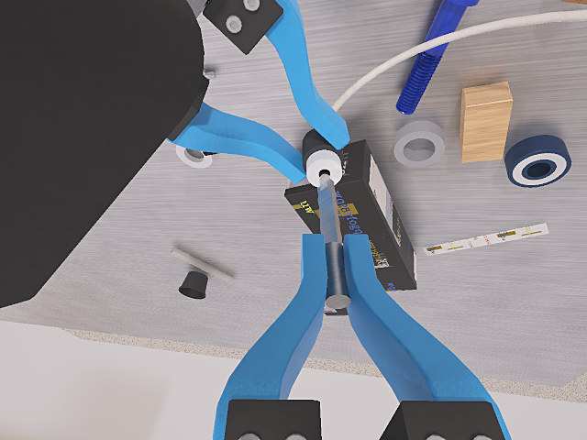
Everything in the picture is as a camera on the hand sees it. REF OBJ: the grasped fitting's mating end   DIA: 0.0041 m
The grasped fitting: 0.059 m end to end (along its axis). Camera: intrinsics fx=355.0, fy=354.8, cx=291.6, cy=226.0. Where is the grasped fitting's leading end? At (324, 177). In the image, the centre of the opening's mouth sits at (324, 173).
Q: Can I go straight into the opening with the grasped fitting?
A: Yes. It's lined up and straight, so push it straight in.
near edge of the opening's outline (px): (323, 169)
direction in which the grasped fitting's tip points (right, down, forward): [0.00, -0.69, 0.72]
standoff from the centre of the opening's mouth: 2 mm
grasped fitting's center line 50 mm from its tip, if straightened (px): (335, 277)
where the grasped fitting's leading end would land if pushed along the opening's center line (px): (324, 173)
